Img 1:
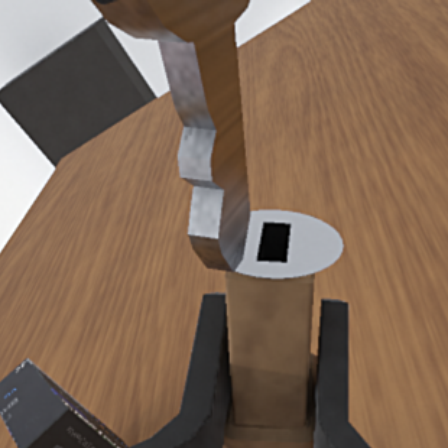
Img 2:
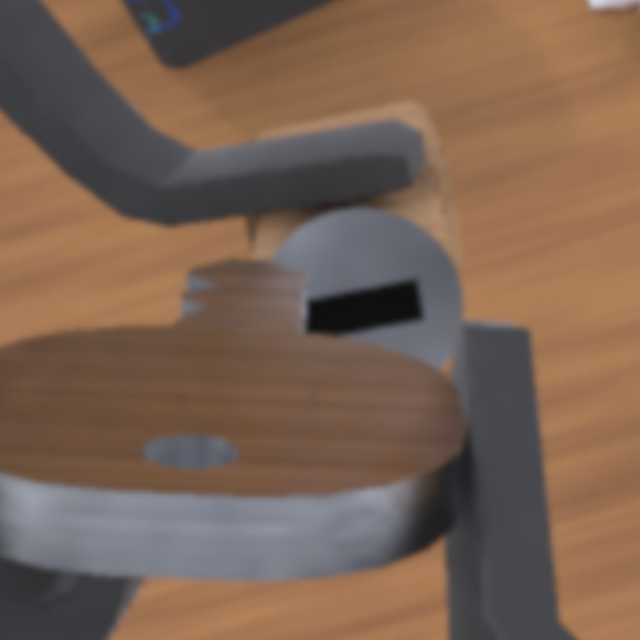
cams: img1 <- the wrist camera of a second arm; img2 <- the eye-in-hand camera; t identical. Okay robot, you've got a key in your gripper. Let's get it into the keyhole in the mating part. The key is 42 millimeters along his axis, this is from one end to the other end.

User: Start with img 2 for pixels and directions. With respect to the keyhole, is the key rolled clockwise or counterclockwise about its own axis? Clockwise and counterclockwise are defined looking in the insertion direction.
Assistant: clockwise
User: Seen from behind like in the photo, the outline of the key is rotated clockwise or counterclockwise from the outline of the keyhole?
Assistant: clockwise
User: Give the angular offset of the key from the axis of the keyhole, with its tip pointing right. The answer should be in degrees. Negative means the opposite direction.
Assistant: 1
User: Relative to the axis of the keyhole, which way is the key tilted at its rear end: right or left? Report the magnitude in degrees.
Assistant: left, 1 degree
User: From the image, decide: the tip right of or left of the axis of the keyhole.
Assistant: left
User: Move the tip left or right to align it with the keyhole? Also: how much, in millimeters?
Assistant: right, 7.5 mm
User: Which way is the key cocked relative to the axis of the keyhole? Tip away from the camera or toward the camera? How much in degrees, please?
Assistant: away, 3 degrees
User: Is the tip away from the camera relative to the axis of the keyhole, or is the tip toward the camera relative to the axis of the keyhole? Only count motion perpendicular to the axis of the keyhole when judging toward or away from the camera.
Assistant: toward
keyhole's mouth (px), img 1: (274, 241)
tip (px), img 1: (225, 263)
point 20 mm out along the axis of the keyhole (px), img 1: (275, 7)
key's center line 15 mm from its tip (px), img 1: (203, 82)
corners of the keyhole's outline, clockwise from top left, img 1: (263, 221), (291, 223), (287, 263), (255, 261)
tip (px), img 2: (247, 278)
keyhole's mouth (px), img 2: (360, 310)
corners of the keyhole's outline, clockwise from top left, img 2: (296, 301), (417, 277), (424, 319), (305, 343)
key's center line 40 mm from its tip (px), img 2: (183, 518)
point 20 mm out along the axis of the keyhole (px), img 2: (371, 423)
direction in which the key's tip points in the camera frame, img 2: [0.00, -0.40, 0.92]
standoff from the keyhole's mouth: 1.2 mm
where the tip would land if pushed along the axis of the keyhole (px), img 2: (248, 273)
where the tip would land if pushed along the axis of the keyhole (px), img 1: (225, 275)
